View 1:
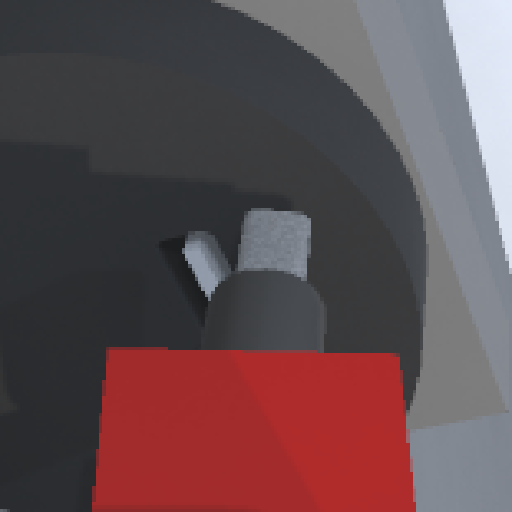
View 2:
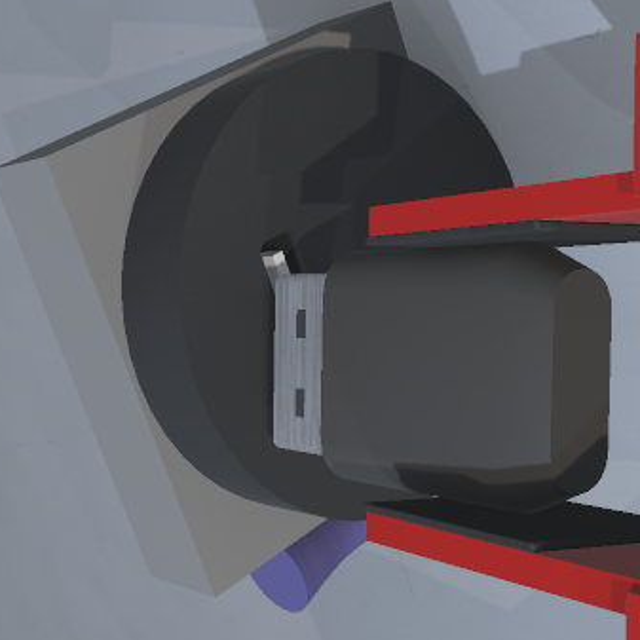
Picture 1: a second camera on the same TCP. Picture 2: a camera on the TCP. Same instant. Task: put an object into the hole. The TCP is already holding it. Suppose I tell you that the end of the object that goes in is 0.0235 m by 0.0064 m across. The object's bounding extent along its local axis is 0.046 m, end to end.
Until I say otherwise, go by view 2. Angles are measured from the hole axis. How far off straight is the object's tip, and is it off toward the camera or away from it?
2°, away from the camera

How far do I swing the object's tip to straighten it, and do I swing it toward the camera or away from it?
2°, toward the camera

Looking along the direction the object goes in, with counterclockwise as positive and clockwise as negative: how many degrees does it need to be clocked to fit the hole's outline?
25°

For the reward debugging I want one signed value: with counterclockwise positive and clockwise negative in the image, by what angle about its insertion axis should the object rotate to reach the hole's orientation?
25°

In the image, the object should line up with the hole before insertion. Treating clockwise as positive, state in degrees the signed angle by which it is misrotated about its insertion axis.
+25°

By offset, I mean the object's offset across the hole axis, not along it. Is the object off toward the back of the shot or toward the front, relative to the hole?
Toward the front

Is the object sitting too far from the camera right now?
No

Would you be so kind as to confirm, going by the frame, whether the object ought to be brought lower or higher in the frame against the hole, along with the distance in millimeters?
Higher, 6.5 mm

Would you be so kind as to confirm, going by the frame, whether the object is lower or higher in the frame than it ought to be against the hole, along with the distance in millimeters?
Lower, 6.5 mm

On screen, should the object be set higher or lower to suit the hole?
higher
